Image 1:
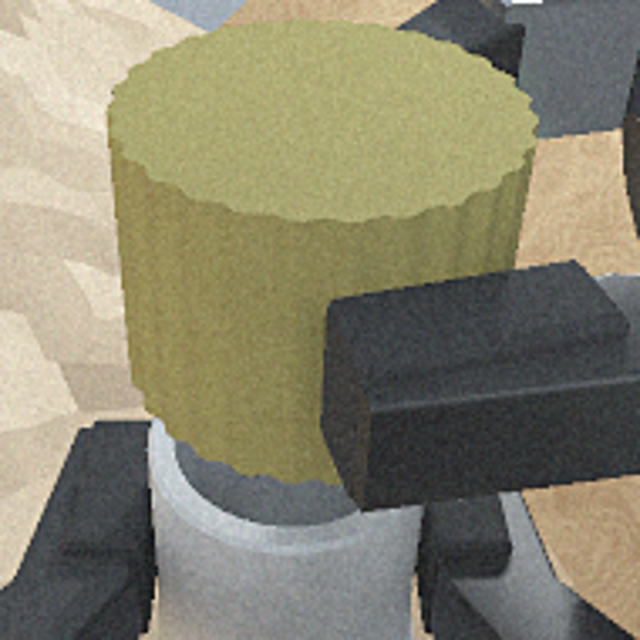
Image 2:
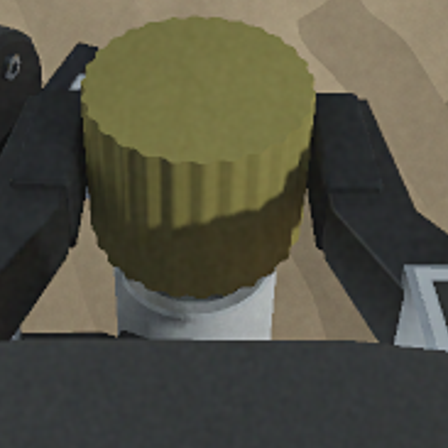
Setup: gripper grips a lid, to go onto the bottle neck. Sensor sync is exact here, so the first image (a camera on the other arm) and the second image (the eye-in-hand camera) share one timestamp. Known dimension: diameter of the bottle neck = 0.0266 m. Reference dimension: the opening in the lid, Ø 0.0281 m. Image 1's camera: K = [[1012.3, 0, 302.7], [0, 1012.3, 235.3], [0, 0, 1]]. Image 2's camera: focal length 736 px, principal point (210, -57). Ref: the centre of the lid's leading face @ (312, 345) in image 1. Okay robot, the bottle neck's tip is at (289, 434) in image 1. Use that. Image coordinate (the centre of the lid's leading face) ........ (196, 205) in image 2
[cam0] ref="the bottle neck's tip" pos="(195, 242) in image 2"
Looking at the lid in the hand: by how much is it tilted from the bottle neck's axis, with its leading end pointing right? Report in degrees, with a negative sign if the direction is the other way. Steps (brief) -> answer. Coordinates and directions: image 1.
Leading end at (312, 345)
20 mm back along its center line: (320, 149)
If it were straight, that would be at (320, 149)
The difference has a component of 0.0 px right
At about 12.89 px/mm, that's 0.0 / 12.89 = 0.0 mm
Its rear end leans asin(0.0 / 20) = 0° that way
Final answer: 0

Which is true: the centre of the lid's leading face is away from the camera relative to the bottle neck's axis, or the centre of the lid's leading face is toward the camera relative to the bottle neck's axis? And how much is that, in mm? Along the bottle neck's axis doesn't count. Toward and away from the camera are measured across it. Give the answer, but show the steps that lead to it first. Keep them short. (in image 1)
Image 1: leading end at (312, 345), bottle neck at (289, 434)
Image 2: leading end at (196, 205), bottle neck at (195, 242)
Let g be the gap along the axis, d the offset away from image 1's camera, and s the offset to the right in image 1
s ≈ 1.8 mm
In image 1 it looks 7.8 mm out along the axis: 0.7 g + 0.72 d - 0.01 s = 7.8
In image 2 it looks 0.2 mm across the axis (right is positive): 0.95 d - 0.3 s = 0.2
Solving: g = 10.4 mm, d = 0.8 mm
Final answer: away, 0.8 mm

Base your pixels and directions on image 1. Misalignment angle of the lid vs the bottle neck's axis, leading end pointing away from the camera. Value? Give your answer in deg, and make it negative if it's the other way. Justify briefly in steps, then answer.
If it were straight, the lid would be seen about 49° from end-on
It's seen about 49° from end-on
Its rear end leans 49 - 49 = 0°
Final answer: 0
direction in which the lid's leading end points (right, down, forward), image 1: [-0.03, 0.82, 0.57]
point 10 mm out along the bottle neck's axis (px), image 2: (196, 197)
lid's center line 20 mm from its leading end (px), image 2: (198, 102)
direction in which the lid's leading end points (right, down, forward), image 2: [-0.02, 0.89, 0.46]
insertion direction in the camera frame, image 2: [-0.02, 0.89, 0.46]
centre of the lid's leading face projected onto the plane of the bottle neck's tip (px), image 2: (196, 252)
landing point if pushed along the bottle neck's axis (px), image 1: (308, 428)

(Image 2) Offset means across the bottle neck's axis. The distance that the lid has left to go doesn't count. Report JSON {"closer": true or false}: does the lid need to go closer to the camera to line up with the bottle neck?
{"closer": false}

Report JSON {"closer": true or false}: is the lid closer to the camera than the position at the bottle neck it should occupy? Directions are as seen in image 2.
{"closer": true}
